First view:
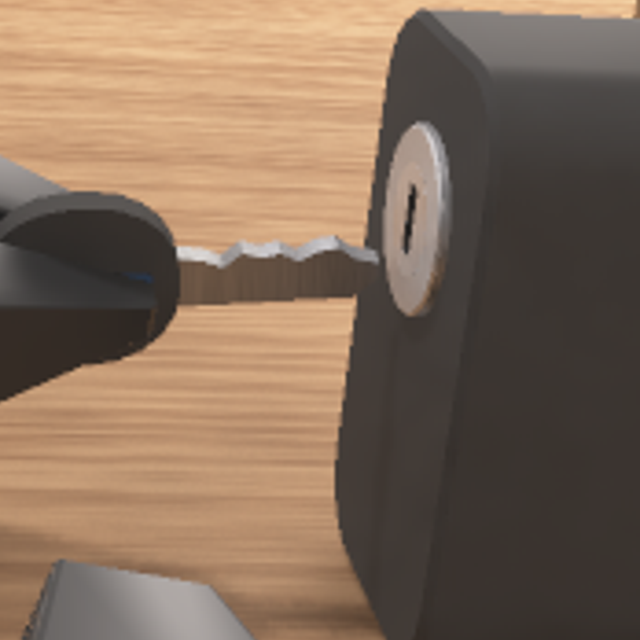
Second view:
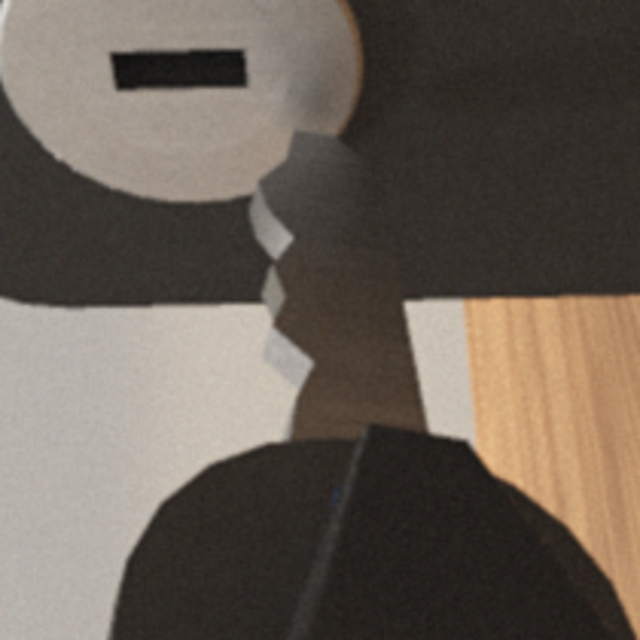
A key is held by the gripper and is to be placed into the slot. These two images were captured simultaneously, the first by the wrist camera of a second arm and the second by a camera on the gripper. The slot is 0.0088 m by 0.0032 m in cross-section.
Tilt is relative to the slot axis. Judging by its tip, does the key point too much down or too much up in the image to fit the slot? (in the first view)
up

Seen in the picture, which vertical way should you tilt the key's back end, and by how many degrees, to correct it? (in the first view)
Up, 5°

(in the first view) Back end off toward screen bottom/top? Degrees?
Toward screen bottom, 5°

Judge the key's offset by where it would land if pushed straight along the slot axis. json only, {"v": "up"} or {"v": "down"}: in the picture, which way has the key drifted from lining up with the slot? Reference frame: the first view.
{"v": "down"}

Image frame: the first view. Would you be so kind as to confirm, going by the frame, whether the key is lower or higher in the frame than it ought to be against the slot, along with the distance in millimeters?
Lower, 5.7 mm

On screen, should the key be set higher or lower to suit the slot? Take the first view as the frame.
higher

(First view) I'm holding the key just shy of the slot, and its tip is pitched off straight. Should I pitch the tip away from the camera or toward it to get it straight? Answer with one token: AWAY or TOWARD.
AWAY

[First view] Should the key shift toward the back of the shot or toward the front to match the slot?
Toward the front
